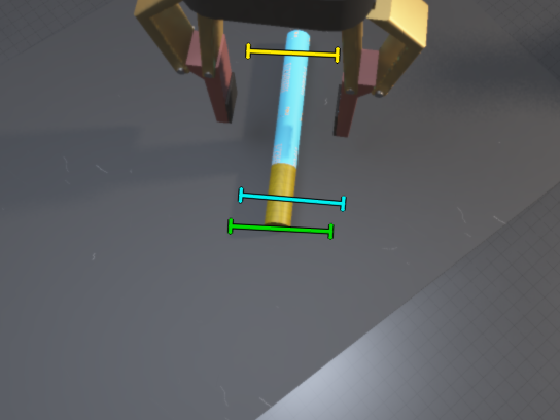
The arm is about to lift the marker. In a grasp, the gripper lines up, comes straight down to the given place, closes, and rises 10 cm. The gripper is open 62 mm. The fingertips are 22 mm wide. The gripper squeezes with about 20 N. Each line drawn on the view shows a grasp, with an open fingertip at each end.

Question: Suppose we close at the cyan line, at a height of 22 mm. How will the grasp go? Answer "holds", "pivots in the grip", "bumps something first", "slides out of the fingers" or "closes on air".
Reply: closes on air
